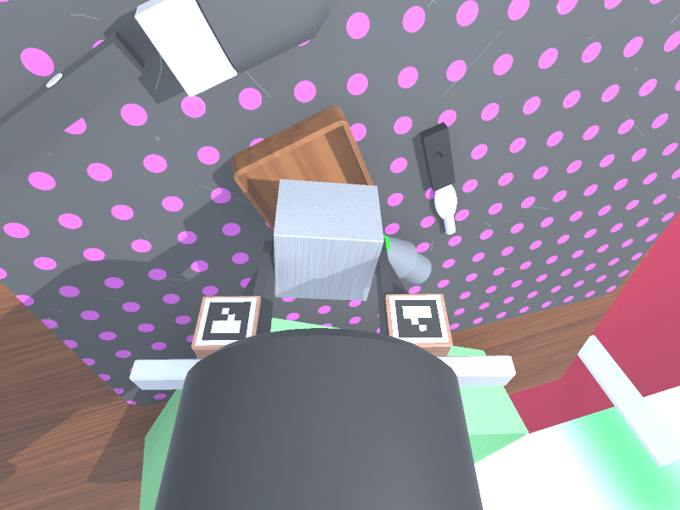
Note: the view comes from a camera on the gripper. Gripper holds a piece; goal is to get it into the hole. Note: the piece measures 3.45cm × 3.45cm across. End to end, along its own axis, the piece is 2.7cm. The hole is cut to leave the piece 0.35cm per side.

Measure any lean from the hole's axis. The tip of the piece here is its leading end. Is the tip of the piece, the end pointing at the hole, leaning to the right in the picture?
Yes
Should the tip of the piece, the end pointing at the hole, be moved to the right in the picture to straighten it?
No
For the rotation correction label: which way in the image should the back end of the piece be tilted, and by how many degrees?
Right, 13°
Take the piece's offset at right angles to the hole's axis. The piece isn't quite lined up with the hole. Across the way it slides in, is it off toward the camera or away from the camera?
away
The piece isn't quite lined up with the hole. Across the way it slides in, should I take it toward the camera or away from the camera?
toward
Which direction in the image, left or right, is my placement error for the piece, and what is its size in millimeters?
Right, 1.5 mm
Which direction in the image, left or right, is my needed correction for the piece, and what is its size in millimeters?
Left, 1.5 mm
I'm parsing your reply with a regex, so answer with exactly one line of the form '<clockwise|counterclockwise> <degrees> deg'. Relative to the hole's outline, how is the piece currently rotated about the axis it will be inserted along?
clockwise 27 deg
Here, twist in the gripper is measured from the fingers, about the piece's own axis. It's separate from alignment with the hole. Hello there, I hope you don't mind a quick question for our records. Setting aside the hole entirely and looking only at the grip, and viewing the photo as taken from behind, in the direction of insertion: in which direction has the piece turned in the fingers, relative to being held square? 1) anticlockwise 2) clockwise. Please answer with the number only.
2
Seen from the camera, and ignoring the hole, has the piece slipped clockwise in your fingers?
Yes
